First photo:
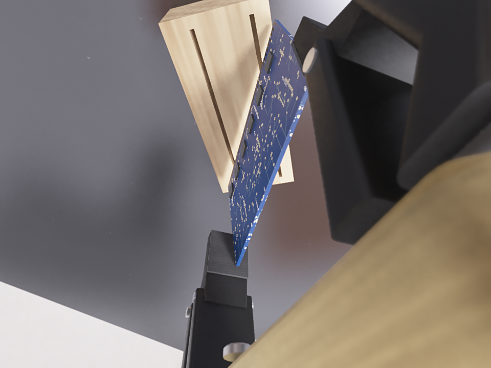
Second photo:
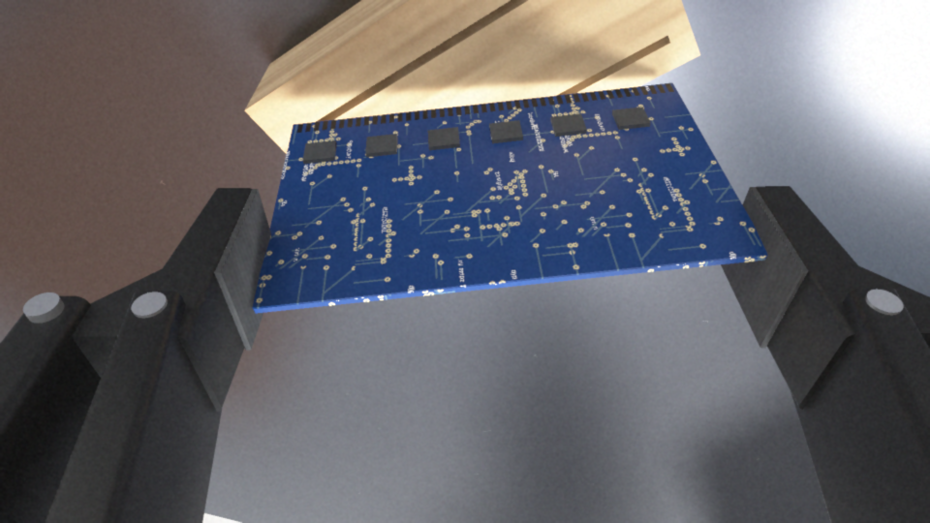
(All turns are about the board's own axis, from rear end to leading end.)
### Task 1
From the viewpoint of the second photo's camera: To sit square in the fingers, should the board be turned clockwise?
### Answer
Yes
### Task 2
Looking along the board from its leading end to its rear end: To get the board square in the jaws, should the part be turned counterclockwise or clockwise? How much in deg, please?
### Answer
5 degrees counterclockwise
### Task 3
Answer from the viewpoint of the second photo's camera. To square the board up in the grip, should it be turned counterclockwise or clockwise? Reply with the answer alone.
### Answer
Clockwise
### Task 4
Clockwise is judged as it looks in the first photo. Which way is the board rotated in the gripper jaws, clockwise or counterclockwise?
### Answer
Counterclockwise
